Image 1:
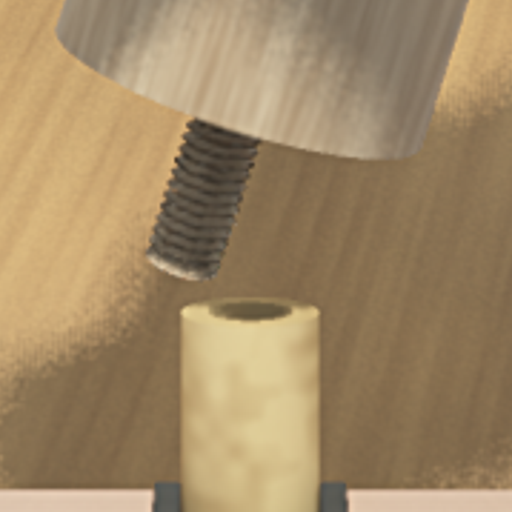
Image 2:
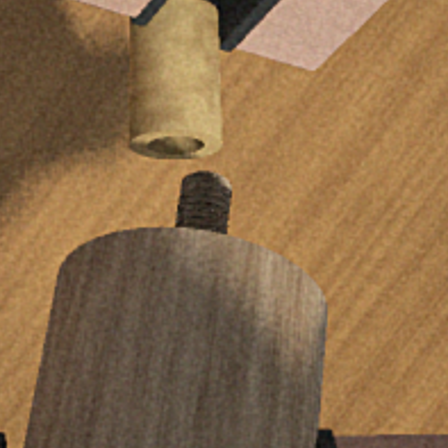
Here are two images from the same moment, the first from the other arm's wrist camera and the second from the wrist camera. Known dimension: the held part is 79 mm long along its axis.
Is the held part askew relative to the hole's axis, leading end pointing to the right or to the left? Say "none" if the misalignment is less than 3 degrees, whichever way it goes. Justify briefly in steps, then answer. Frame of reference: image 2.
Leading end at [206, 184]
20 mm back along its center line: [184, 344]
If it were straight, that would be at [211, 364]
The difference has a component of 26.7 px to the left
At about 9.55 px/mm, that's 26.7 / 9.55 = 2.8 mm
Its back end leans asin(2.8 / 20) = 8° that way, so its leading end points to the right
So: right
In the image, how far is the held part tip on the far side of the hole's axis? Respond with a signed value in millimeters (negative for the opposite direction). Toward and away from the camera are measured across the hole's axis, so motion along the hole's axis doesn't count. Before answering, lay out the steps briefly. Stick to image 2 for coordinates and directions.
Image 2: leading end at [206, 184], hole at [175, 145]
Image 1: leading end at [181, 264], hole at [250, 311]
Let g be the gap along the axis, d the offset away from image 2's camera, and s the offset to the right in image 2
s ≈ 3.4 mm
In image 2 it looks 4.5 mm out along the axis: 0.95 g + 0.32 d = 4.5
In image 1 it looks -5.3 mm across the axis (right is positive): -0.61 d - 0.79 s = -5.3
Solving: g = 3.3 mm, d = 4.3 mm
So: +4.3
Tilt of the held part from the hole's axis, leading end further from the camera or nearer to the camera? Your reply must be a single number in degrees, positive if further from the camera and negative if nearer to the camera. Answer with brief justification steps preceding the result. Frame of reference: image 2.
If it were straight, the held part would be seen about 74° from end-on
It's seen about 55° from end-on
Its back end leans 74 - 55 = 19° nearer to the camera, so its leading end points further from the camera
So: +19
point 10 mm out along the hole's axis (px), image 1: [250, 180]
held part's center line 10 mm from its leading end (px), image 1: [219, 145]
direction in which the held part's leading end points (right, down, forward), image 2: [0.14, -0.76, 0.64]
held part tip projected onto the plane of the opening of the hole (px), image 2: [206, 156]
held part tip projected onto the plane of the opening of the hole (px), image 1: [181, 307]
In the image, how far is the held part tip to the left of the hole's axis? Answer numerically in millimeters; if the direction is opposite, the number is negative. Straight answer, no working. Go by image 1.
+5.3
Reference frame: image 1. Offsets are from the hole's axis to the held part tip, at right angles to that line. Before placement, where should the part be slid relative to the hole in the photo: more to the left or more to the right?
It should be slid more to the right.
